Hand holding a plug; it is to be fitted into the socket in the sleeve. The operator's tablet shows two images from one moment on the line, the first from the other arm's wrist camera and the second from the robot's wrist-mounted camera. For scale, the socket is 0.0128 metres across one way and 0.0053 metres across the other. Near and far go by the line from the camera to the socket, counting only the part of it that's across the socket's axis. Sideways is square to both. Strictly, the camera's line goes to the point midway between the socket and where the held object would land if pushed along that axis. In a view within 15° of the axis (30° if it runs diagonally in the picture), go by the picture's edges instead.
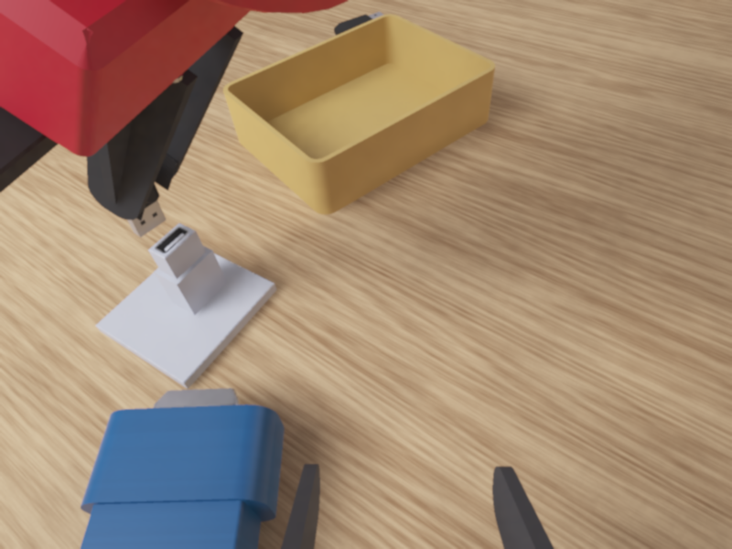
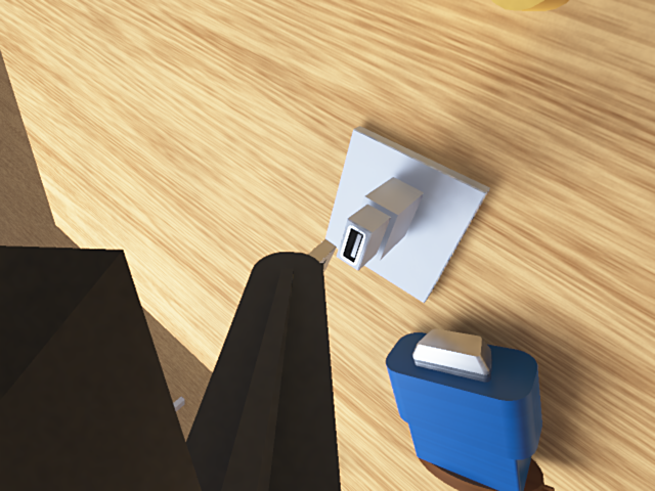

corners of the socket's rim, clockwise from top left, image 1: (155, 247), (179, 227), (188, 231), (164, 252)
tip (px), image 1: (150, 226)
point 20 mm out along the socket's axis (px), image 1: (151, 202)

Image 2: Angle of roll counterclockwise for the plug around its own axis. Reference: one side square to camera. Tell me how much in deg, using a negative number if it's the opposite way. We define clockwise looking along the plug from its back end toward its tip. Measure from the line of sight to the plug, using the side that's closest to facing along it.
17
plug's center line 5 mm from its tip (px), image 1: (145, 217)

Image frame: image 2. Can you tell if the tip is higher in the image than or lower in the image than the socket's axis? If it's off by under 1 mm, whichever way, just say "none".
higher

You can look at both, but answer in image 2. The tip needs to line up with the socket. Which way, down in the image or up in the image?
down
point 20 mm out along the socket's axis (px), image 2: (316, 275)
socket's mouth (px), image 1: (172, 239)
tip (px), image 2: (325, 255)
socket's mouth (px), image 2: (352, 245)

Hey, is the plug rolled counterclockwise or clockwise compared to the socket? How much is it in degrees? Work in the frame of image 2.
clockwise, 7°

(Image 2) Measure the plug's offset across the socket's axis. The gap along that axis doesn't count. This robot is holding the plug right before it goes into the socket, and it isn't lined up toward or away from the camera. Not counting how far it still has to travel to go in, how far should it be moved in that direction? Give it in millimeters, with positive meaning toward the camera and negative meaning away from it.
+4.7 mm

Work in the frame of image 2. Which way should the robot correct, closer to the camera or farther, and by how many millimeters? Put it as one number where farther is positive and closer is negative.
-4.7 mm
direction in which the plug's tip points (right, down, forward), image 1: [0.00, 0.61, 0.79]

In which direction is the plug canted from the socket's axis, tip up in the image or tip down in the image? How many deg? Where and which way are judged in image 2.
up, 3°
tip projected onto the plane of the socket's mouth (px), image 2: (338, 244)
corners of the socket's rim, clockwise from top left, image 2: (350, 226), (364, 234), (354, 263), (341, 255)
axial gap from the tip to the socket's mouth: 7.7 mm

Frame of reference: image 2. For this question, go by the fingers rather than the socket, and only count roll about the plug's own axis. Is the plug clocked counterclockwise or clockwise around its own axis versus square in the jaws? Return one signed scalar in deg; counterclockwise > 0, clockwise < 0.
-19
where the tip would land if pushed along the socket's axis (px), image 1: (158, 239)

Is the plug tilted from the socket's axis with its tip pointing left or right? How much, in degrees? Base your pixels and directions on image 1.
left, 3°
